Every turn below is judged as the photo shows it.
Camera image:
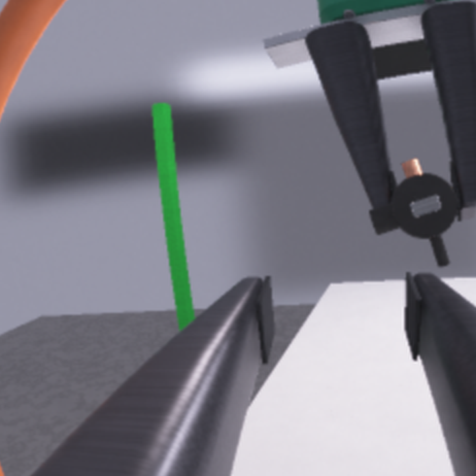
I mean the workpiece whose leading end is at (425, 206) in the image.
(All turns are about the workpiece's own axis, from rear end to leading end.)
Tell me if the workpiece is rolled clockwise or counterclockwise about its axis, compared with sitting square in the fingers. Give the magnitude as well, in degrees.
counterclockwise, 10 deg
